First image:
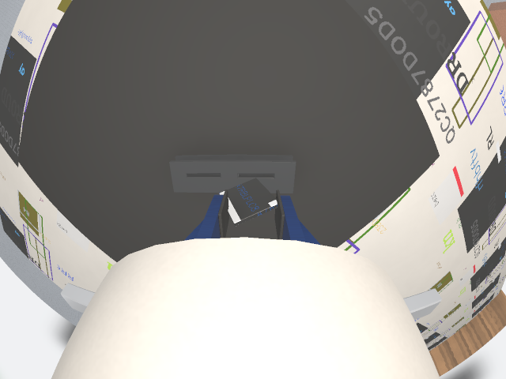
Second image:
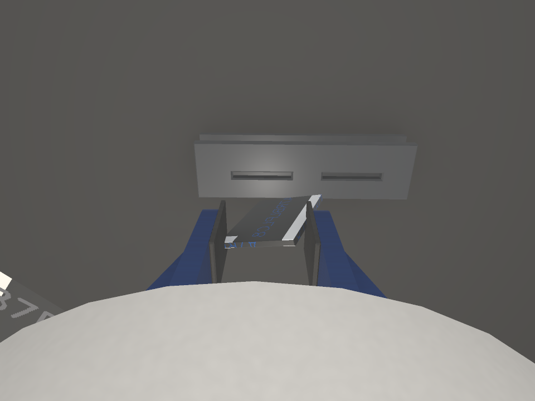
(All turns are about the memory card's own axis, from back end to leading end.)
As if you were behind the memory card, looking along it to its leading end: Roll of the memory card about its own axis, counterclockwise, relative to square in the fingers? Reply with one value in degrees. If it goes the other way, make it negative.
16
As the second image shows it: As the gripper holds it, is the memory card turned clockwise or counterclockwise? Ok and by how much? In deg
Counterclockwise, 16 degrees
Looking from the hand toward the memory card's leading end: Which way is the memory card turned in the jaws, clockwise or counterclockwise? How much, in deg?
Counterclockwise, 16 degrees
